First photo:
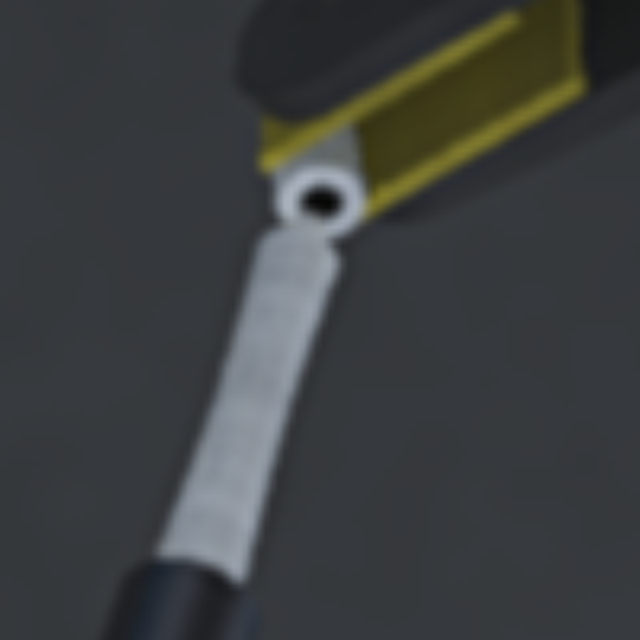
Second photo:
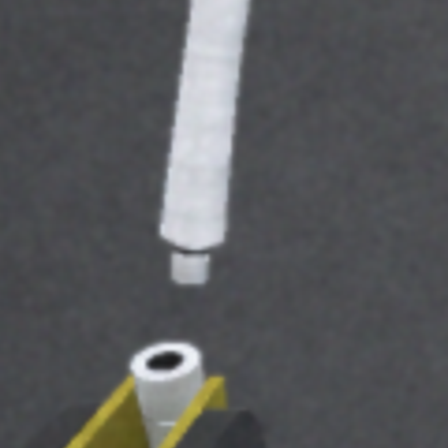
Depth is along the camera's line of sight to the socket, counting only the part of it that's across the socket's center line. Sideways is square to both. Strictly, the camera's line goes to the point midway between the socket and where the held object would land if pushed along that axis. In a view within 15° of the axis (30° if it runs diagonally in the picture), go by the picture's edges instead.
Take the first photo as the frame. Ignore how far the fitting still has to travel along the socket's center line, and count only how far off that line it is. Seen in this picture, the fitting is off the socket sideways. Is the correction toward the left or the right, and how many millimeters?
Toward the right, 1.8 mm

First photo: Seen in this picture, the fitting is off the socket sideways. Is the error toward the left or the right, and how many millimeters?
Toward the left, 1.8 mm

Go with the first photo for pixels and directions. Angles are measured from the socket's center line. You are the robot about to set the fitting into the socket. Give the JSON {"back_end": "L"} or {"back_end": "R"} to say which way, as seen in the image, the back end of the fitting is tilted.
{"back_end": "L"}

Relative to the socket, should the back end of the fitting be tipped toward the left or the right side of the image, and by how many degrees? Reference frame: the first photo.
Toward the right side, 13.2 degrees

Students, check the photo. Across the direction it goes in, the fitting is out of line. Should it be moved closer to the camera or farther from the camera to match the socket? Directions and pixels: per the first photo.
Farther

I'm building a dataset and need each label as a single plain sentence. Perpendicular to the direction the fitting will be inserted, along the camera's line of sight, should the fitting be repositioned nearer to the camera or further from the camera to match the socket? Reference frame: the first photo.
It should be repositioned further from the camera.

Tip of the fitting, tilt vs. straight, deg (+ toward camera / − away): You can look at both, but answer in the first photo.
-4.3°

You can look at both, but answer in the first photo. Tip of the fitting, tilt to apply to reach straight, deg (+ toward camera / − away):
4.3°

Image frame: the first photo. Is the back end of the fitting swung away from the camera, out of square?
No
